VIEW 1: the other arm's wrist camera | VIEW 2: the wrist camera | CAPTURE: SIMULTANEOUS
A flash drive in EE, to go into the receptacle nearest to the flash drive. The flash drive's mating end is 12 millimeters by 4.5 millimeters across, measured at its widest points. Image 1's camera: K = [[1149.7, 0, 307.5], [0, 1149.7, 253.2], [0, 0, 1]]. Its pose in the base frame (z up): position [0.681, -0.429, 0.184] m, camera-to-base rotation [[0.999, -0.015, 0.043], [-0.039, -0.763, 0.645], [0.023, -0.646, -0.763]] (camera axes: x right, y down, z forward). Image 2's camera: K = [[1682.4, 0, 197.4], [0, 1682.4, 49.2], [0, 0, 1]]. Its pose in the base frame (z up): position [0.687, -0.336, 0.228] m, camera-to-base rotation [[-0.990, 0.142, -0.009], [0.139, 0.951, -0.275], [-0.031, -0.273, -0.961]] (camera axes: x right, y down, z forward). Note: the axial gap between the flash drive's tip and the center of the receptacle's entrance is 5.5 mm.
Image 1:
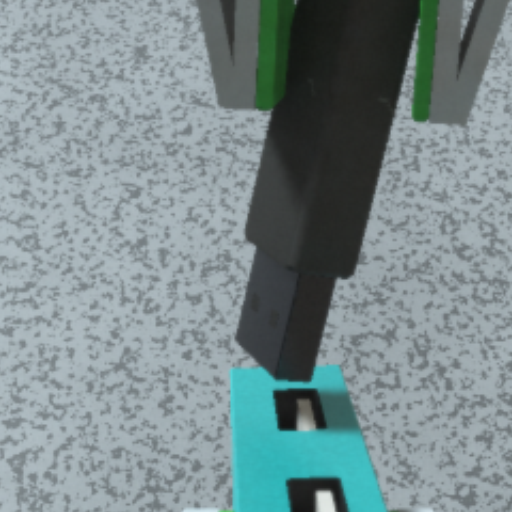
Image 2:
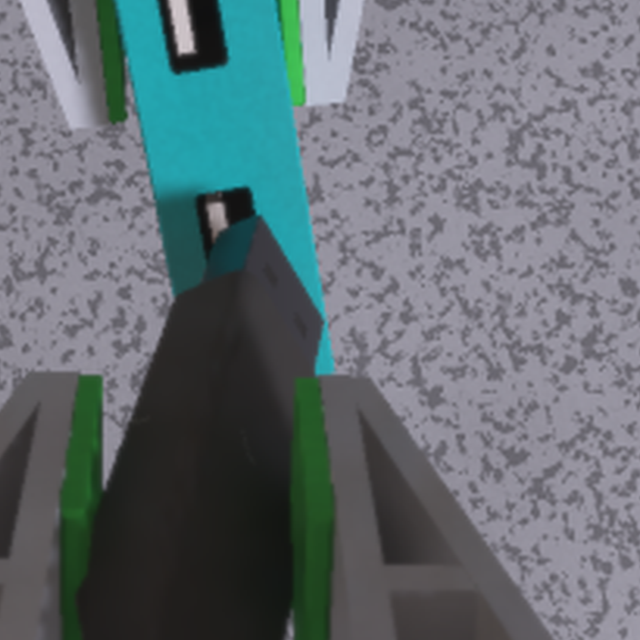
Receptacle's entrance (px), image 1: (298, 408)
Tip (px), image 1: (271, 361)
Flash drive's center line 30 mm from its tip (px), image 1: (335, 93)
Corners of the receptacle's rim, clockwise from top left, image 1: (272, 389), (317, 387), (328, 429), (278, 431)
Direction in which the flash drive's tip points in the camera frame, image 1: [-0.23, 0.95, 0.20]
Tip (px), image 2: (271, 276)
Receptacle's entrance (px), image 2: (233, 252)
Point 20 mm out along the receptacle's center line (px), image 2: (252, 366)
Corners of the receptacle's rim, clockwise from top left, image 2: (193, 195), (251, 184), (272, 308), (216, 318)
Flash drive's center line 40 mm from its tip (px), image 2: (190, 578)
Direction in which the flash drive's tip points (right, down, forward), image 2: [0.18, -0.38, 0.91]
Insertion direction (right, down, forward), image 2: [-0.06, -0.34, 0.94]
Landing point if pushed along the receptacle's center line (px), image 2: (265, 248)
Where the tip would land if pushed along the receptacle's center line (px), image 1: (271, 409)
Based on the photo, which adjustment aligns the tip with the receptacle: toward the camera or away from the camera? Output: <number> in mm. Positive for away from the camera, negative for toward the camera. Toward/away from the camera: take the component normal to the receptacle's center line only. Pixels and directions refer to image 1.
+0.1
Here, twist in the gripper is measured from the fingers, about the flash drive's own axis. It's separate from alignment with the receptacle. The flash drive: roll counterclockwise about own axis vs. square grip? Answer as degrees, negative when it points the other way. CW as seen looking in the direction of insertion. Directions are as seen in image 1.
+30
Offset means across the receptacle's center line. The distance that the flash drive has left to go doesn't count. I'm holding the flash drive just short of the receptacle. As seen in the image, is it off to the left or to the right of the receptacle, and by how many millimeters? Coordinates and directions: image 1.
To the left, 3.0 mm
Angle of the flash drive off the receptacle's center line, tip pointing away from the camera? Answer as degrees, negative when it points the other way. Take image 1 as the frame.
-1
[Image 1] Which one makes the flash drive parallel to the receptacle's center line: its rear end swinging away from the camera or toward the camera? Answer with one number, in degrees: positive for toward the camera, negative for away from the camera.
+1
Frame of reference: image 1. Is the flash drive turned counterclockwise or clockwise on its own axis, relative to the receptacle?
Counterclockwise
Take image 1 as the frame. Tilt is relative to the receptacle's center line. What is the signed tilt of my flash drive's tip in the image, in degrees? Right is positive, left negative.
-14°
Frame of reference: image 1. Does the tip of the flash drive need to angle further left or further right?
Further right
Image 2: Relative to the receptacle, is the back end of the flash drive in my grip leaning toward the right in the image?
No
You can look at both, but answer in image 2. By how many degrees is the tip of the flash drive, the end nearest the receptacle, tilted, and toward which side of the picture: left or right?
14° to the right
